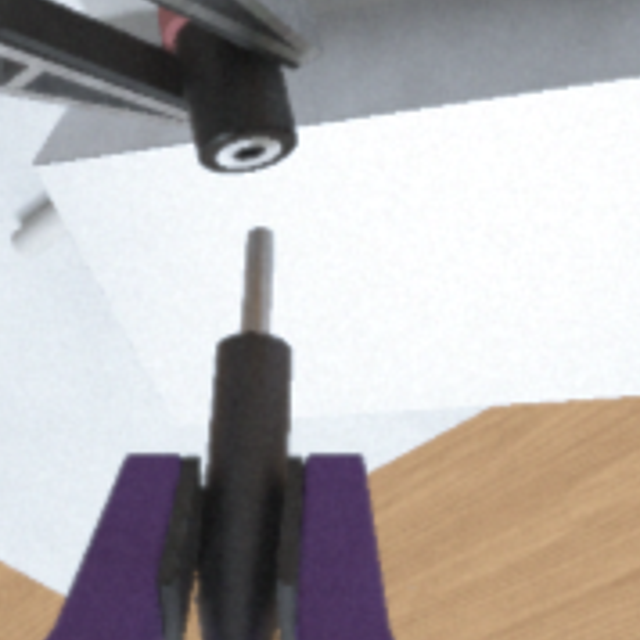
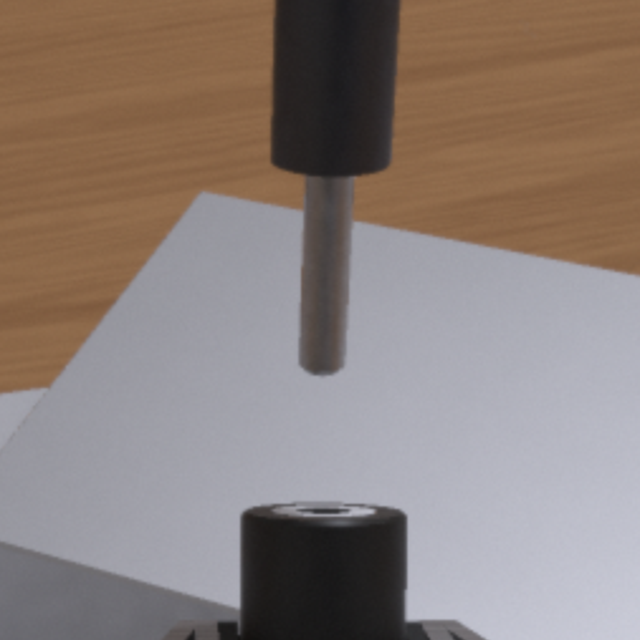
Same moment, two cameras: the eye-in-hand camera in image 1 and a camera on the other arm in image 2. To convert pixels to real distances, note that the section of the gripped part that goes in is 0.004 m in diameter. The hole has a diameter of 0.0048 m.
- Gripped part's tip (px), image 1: (261, 231)
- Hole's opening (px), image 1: (249, 153)
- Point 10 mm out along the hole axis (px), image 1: (263, 218)
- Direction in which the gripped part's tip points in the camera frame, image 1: [0.00, -0.83, 0.56]
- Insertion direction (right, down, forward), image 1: [-0.23, -0.92, 0.30]
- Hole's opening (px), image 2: (323, 511)
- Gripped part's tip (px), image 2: (321, 369)
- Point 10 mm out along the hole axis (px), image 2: (325, 396)
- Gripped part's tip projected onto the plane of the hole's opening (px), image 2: (319, 513)
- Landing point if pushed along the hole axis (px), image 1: (242, 149)

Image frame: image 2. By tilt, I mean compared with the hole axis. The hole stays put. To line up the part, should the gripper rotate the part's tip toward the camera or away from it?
Rotate the tip 20° toward the camera.

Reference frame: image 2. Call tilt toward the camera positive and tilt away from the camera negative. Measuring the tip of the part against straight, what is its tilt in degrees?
-20°

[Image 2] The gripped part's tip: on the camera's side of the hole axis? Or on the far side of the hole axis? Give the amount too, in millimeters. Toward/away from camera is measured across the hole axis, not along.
Camera's side, 1.8 mm

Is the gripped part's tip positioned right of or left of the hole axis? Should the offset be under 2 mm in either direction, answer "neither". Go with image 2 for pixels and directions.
neither

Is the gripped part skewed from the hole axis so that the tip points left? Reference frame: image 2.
Yes

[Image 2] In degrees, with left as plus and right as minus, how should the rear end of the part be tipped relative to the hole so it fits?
+2°
